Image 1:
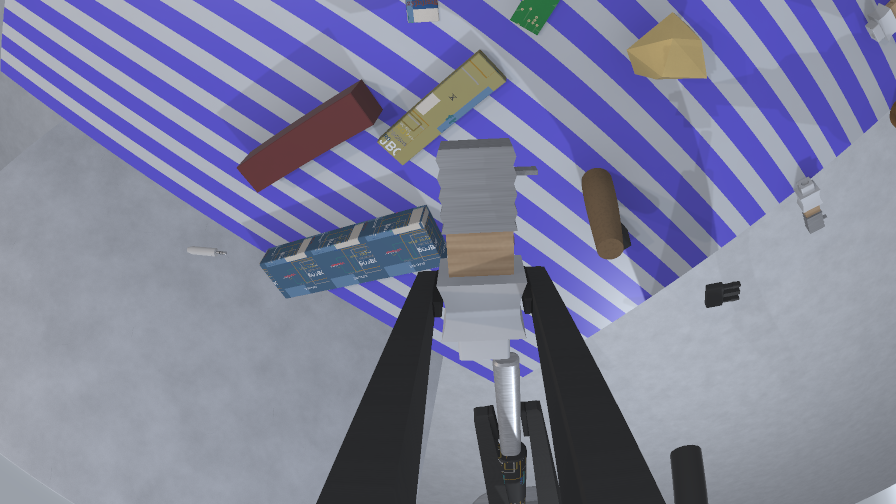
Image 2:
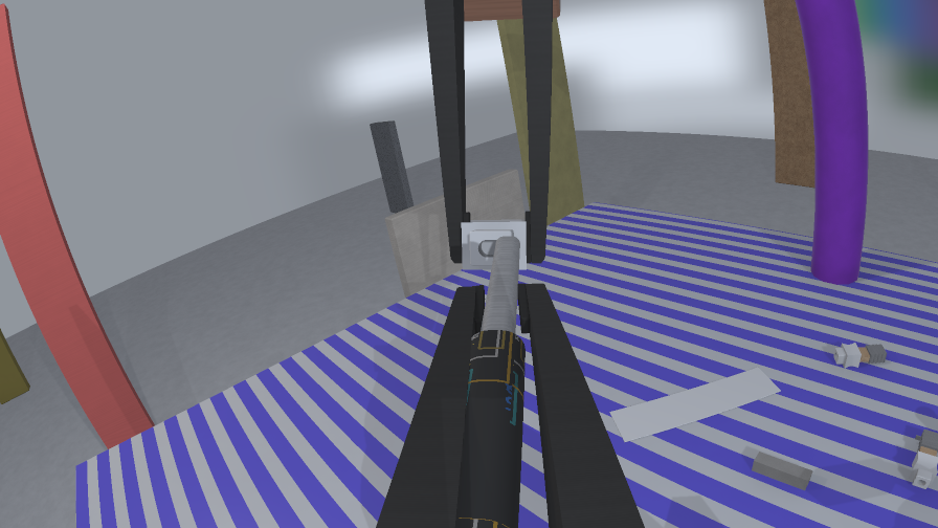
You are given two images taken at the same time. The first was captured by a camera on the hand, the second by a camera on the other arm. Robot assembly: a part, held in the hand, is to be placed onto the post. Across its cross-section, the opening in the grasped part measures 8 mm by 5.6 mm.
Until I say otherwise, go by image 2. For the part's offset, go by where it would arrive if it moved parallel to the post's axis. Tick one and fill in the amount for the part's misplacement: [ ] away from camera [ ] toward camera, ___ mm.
Away from camera, 3.5 mm

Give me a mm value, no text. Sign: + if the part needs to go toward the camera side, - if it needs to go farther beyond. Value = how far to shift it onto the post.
3.5

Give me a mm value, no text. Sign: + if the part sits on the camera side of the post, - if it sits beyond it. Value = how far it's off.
-3.5

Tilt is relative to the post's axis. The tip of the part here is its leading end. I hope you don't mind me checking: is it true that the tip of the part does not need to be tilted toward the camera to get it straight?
Yes

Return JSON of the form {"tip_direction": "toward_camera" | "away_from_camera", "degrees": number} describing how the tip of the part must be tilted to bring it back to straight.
{"tip_direction": "away_from_camera", "degrees": 15}

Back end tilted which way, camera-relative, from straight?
Away from the camera.

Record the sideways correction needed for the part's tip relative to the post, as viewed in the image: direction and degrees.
Right, 6°

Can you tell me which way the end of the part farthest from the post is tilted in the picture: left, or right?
Right

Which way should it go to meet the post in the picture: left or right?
Right

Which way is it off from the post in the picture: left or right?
Left
